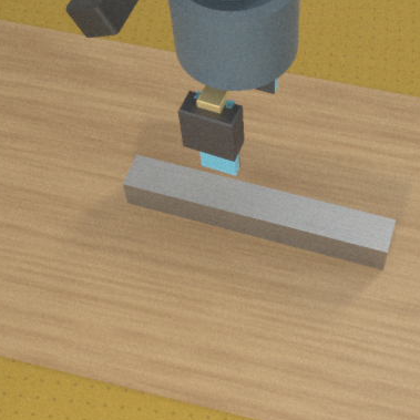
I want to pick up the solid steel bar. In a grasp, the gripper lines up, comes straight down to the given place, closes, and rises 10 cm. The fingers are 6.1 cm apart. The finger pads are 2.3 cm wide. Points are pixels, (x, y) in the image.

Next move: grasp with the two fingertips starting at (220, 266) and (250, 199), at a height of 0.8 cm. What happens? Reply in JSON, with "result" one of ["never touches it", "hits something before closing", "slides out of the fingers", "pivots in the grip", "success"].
{"result": "hits something before closing"}
